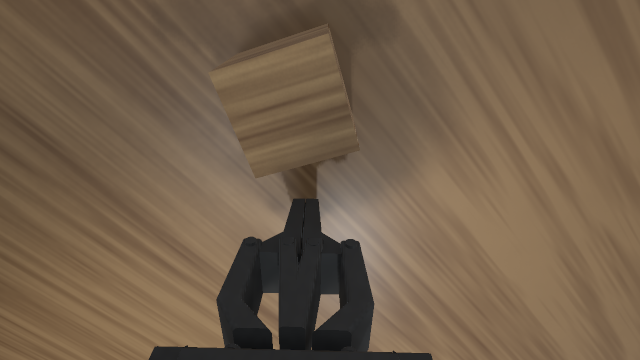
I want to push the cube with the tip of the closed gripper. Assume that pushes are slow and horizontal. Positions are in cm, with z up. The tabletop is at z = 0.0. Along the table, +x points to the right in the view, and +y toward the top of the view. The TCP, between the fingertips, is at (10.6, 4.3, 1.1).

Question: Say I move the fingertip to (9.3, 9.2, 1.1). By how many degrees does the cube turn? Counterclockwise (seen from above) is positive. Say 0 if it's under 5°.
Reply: -22

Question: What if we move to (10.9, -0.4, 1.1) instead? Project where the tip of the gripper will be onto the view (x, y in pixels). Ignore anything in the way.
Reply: (313, 283)

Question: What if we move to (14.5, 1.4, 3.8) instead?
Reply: (383, 300)

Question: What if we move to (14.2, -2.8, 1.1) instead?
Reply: (367, 312)
